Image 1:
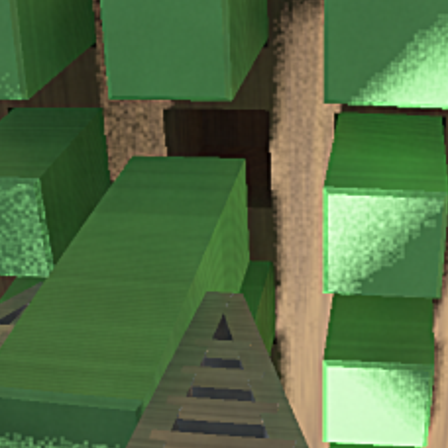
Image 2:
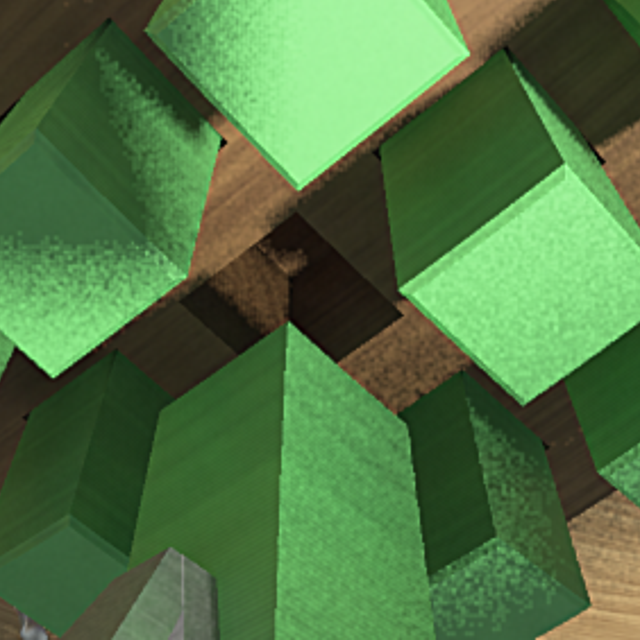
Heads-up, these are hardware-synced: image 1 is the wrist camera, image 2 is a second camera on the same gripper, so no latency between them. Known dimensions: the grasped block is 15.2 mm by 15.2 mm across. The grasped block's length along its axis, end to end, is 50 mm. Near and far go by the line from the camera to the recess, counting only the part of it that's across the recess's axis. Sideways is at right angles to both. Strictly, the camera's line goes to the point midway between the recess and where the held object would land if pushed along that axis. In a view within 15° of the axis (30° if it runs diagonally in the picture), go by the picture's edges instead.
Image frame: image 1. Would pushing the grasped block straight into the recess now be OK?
Yes. It's lined up and straight, so push it straight in.
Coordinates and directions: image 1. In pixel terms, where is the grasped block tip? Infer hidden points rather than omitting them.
[192, 206]
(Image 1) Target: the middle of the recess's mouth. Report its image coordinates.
[217, 158]
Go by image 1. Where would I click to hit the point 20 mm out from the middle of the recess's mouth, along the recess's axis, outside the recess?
[188, 218]
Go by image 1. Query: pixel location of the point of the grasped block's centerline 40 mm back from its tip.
[103, 391]
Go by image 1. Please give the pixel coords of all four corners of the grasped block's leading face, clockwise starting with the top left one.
[139, 158], [241, 161], [245, 253], [148, 249]
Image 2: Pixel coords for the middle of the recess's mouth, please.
[291, 309]
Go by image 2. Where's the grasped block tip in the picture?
[283, 416]
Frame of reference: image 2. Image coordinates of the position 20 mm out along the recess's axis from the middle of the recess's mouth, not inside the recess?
[286, 434]
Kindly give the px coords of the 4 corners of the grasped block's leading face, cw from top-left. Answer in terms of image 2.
[171, 407], [287, 325], [396, 420], [281, 494]
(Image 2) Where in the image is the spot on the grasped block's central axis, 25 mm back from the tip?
[276, 635]
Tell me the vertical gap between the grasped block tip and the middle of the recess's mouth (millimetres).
17 mm
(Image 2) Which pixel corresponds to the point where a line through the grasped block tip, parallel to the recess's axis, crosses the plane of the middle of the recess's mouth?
[288, 311]
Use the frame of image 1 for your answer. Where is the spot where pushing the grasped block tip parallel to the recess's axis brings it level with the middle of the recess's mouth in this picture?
[217, 156]
